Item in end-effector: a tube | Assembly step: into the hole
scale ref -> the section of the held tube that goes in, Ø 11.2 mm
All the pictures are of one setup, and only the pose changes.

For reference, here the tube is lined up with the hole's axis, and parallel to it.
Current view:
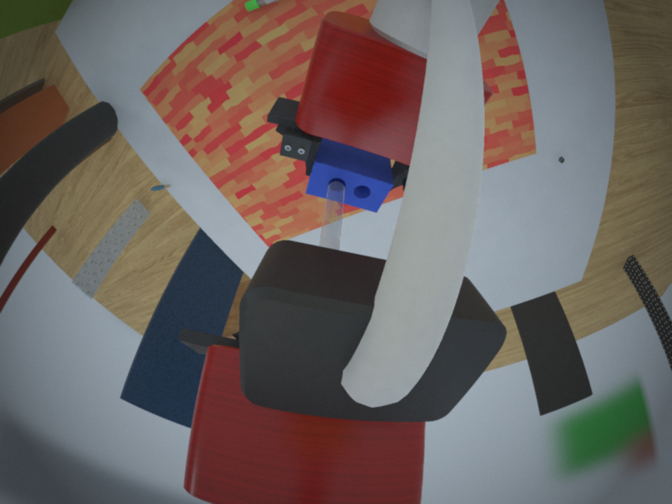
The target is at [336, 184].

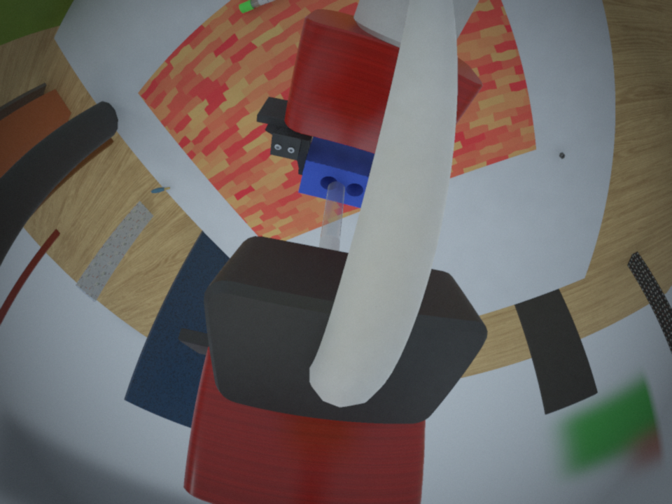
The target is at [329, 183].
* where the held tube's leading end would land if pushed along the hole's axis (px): [336, 185]

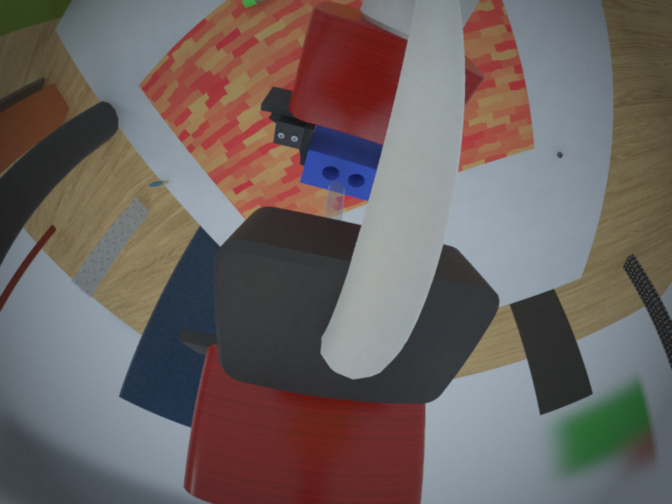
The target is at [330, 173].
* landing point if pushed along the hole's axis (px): [337, 180]

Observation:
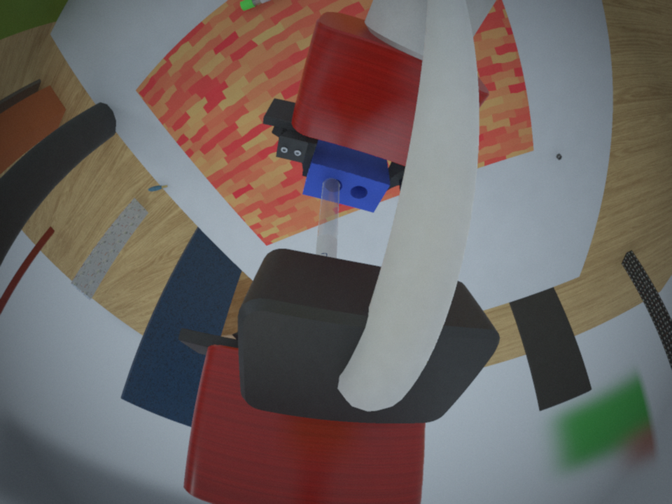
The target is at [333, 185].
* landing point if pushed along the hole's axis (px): [331, 181]
